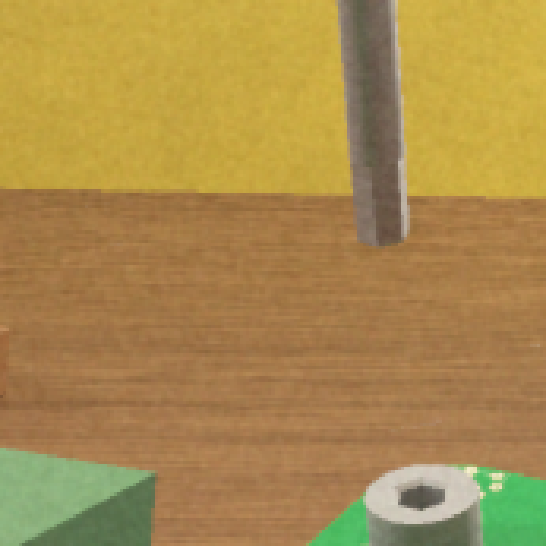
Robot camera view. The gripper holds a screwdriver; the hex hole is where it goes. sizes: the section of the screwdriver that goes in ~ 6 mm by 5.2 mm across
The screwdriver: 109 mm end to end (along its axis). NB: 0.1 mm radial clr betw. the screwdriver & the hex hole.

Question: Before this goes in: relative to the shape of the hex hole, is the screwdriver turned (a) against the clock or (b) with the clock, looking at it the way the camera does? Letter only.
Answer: b
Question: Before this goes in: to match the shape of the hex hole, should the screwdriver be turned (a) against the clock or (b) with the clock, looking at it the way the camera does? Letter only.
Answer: a
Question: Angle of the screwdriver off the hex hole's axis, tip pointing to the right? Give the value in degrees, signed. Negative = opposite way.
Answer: -1
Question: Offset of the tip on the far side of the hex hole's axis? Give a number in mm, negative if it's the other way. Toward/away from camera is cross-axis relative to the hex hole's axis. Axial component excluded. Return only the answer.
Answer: +2
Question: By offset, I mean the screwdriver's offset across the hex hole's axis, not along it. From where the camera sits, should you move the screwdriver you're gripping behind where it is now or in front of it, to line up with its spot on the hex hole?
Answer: In front
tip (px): (383, 237)
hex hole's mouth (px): (421, 493)
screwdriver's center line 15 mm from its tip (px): (374, 113)
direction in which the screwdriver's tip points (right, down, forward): [0.19, 0.81, 0.56]
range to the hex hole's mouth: 25.4 cm
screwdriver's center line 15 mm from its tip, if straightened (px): (371, 111)
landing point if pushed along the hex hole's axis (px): (408, 487)
